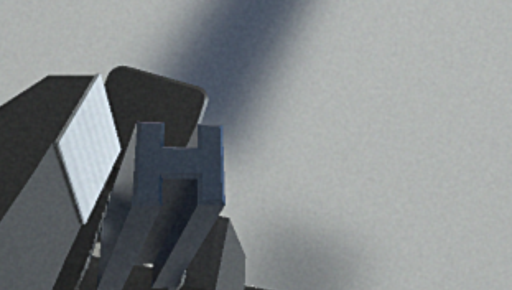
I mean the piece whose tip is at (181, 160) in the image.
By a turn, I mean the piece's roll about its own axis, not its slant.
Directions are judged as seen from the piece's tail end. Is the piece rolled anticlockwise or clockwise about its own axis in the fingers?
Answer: clockwise

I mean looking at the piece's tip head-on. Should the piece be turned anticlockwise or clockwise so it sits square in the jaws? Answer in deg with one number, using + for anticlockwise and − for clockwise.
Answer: -13
